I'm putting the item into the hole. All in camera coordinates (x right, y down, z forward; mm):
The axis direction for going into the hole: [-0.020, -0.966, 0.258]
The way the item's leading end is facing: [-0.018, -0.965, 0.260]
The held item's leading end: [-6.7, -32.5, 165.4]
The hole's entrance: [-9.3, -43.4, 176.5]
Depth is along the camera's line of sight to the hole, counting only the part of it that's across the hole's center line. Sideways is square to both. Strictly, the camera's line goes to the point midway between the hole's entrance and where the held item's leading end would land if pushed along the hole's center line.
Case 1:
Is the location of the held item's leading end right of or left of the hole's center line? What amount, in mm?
Right, 2 mm
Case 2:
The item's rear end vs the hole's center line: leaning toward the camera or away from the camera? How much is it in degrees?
0 degrees
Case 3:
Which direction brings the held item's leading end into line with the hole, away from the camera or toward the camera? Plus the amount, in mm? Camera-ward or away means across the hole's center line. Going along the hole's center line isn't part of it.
Away, 8 mm
